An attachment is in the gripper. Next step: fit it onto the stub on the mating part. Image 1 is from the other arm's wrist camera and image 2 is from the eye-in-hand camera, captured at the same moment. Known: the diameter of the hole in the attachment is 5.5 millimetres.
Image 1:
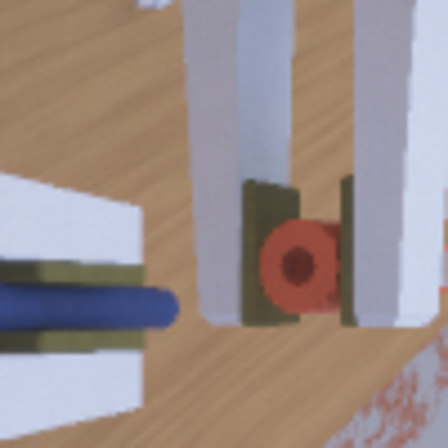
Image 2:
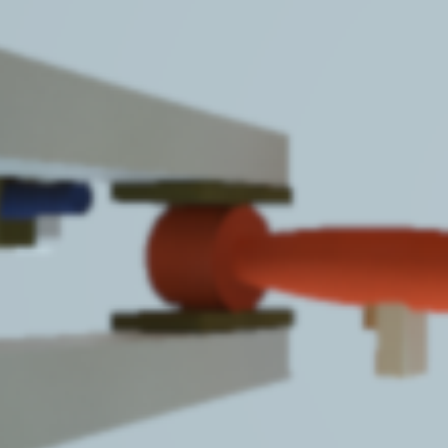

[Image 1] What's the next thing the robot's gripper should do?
Tilt the attachment's back end 3 degrees away from the camera, pivoting on its leading end. Move the attachment 6 mm down in the image and 8 mm away from the camera. Then slide it straight on.
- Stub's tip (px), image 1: [161, 308]
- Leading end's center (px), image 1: [297, 266]
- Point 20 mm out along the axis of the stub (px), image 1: [237, 308]
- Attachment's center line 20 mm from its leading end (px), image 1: [363, 267]
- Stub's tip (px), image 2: [81, 197]
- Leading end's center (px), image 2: [176, 254]
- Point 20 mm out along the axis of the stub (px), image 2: [189, 192]
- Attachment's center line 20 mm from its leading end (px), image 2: [302, 262]
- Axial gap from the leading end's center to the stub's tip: 22 mm
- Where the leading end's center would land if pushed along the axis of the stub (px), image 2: [53, 255]
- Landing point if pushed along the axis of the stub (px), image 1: [217, 260]
